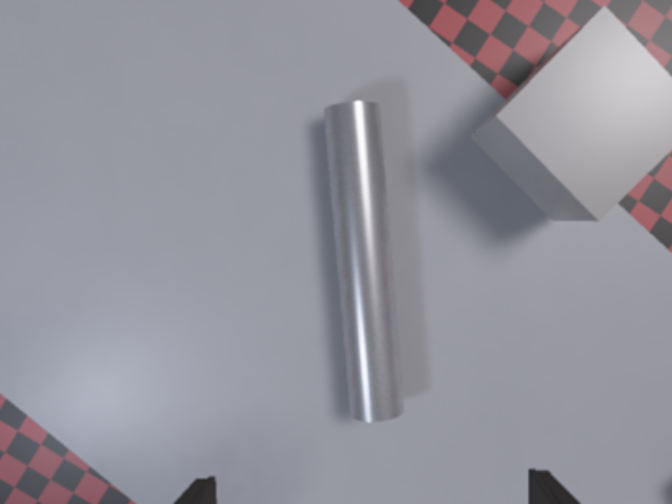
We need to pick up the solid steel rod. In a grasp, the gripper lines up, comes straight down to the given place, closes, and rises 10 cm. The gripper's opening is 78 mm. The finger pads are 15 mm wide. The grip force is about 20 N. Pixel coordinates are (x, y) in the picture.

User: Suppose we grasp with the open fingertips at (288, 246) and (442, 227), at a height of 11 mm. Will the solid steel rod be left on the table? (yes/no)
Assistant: no
